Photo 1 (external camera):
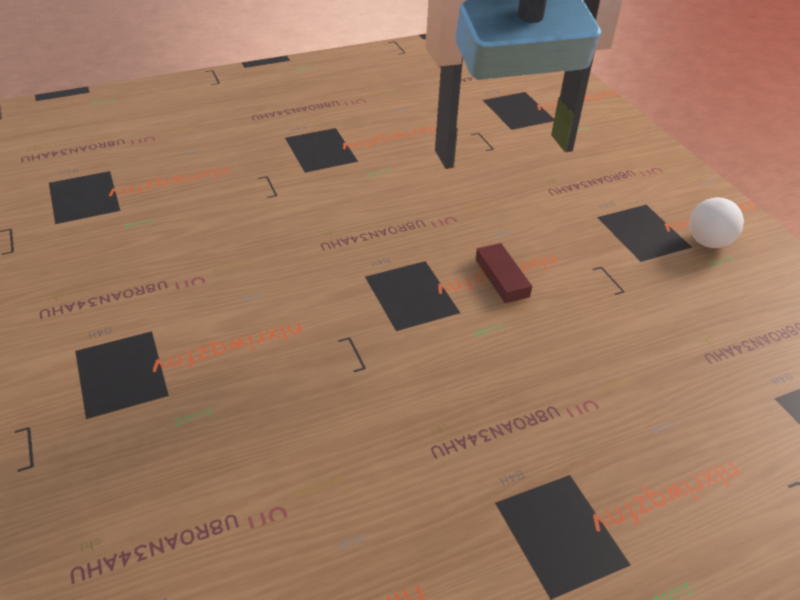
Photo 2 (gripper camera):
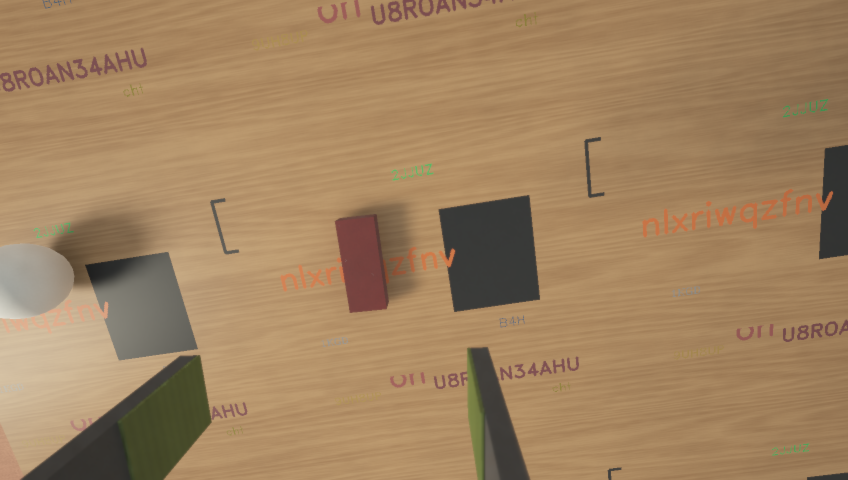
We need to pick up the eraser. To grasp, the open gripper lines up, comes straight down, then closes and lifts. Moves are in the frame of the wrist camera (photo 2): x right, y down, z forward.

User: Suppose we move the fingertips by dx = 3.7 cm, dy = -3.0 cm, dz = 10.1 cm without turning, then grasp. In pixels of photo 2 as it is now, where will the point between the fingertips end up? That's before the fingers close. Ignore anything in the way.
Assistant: (439, 267)

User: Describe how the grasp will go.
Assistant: A finger hits the eraser on the way in.

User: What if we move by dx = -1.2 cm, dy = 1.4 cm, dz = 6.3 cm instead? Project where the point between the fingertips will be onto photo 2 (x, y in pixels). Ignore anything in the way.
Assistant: (341, 362)

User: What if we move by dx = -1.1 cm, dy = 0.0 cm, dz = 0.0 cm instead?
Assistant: (302, 385)

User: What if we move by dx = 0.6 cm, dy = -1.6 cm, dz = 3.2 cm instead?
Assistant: (370, 314)

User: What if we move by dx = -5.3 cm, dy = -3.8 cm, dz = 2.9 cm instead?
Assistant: (219, 260)

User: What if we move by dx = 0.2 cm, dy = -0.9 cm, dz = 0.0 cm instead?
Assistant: (341, 357)

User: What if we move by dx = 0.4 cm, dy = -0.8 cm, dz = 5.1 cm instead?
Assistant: (371, 325)

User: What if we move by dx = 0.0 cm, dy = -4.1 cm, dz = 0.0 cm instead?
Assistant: (336, 257)
